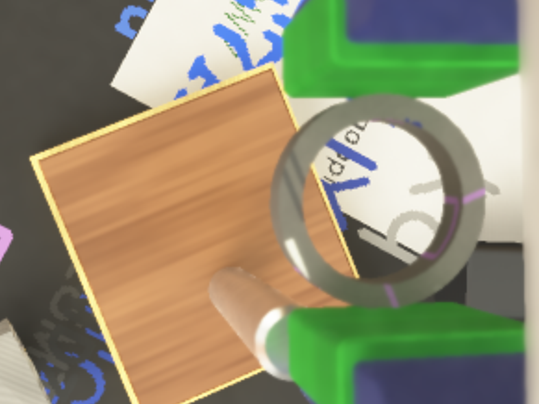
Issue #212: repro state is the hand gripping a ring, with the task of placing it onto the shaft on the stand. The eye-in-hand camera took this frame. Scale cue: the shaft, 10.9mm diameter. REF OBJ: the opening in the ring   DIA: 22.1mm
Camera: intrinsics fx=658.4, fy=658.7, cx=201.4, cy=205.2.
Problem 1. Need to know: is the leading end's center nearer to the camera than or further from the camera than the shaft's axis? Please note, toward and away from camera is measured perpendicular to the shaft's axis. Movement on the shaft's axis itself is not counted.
further

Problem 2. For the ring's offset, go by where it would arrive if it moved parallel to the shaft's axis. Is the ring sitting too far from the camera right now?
Yes

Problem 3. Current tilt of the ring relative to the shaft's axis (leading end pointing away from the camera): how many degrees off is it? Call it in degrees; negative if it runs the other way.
-2

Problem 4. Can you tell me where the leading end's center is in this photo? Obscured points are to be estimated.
(368, 200)

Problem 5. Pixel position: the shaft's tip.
(294, 344)

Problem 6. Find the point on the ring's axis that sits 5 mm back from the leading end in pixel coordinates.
(382, 202)

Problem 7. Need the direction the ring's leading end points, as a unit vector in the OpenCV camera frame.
[-0.12, -0.05, 0.99]

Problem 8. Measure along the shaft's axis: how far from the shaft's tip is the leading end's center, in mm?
2 mm

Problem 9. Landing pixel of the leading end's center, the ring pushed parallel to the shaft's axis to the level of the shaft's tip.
(363, 200)

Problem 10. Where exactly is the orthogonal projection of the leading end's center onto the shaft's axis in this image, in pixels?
(298, 347)
